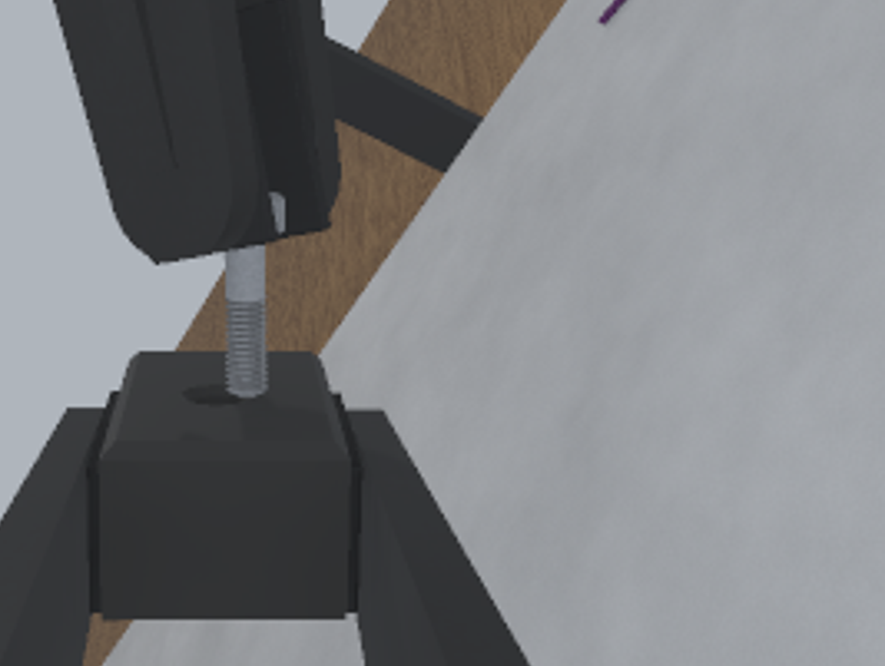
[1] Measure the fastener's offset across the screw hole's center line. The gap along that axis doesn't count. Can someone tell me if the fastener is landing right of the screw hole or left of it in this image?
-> It's landing right of it.
